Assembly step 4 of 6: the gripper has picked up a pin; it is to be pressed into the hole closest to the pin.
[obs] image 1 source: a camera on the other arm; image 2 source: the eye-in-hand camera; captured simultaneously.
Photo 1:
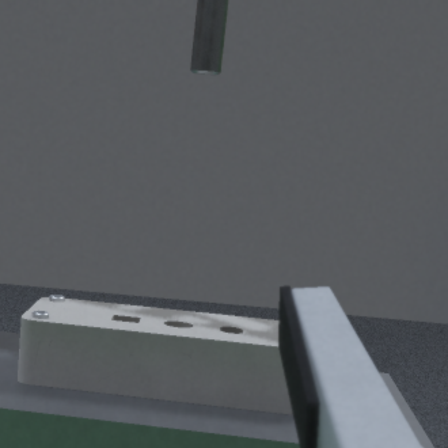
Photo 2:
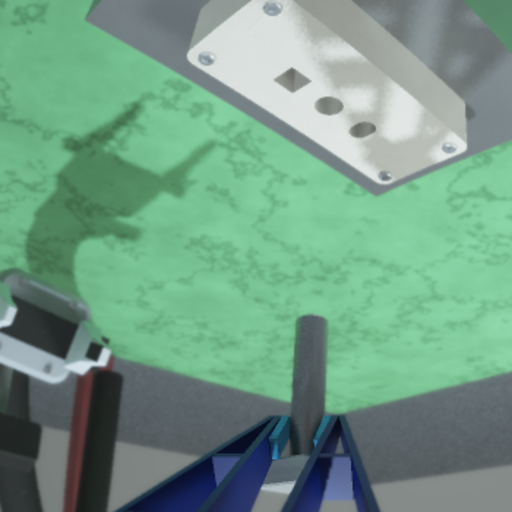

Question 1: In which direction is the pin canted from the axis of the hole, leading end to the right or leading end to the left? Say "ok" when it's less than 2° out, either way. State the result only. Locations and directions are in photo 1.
ok

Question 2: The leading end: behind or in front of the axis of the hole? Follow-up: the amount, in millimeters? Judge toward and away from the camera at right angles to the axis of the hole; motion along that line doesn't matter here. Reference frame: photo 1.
0 mm
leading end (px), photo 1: (205, 74)
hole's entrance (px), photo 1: (178, 324)
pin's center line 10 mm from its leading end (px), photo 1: (209, 37)
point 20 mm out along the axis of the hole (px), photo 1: (185, 259)
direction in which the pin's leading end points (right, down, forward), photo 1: [-0.08, 0.96, 0.25]
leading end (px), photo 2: (312, 319)
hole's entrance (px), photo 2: (328, 106)
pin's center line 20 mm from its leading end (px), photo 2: (308, 392)
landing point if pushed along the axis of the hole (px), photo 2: (329, 106)
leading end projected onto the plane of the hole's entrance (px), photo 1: (179, 324)

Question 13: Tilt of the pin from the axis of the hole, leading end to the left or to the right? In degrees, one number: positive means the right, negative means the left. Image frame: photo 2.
0.0

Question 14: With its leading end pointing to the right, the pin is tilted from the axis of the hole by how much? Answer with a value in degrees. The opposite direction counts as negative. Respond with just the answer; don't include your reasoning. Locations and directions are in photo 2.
0.0

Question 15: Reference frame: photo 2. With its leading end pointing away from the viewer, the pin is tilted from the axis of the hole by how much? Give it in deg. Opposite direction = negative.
-0.2
